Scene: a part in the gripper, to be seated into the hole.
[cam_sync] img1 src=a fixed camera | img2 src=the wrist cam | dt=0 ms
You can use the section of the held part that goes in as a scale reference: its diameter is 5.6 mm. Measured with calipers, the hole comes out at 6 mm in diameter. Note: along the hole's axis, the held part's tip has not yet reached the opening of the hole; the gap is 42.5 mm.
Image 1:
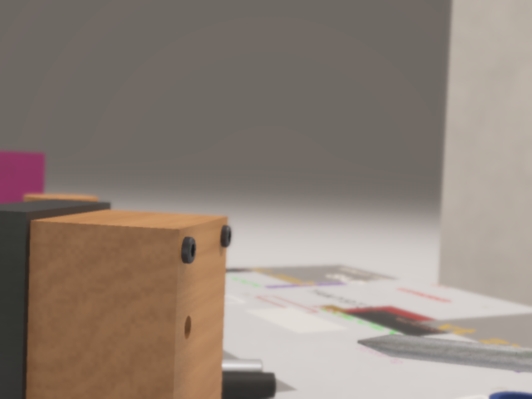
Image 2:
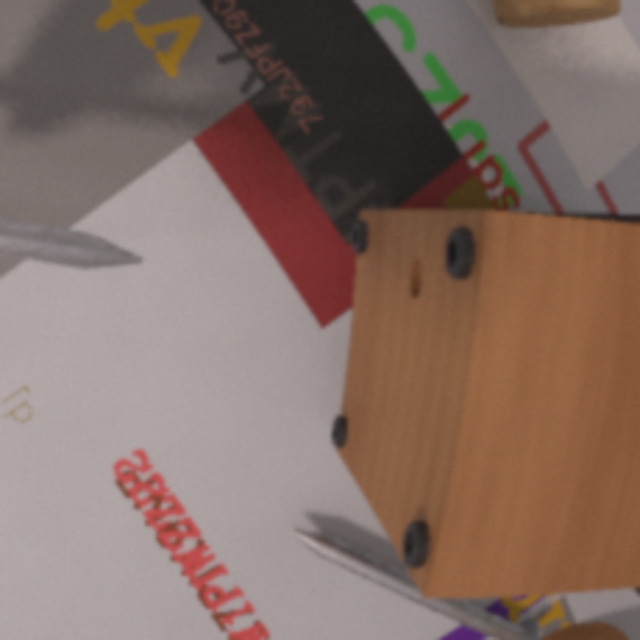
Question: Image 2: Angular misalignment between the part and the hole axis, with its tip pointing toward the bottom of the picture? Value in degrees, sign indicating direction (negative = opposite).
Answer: 6
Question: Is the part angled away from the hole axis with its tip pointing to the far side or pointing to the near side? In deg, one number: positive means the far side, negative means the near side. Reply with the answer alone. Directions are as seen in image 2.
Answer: 0
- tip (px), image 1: (357, 341)
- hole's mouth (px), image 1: (187, 327)
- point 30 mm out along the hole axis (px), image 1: (306, 337)
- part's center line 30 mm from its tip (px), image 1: (486, 355)
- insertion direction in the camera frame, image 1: [-0.98, -0.05, 0.18]
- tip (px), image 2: (142, 260)
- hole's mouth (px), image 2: (416, 278)
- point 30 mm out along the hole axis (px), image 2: (225, 266)
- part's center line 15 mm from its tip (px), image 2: (45, 244)
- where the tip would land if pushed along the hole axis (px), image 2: (415, 278)
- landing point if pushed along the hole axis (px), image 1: (187, 327)
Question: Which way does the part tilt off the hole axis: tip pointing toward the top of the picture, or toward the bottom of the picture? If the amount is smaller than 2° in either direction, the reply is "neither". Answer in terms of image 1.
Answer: neither
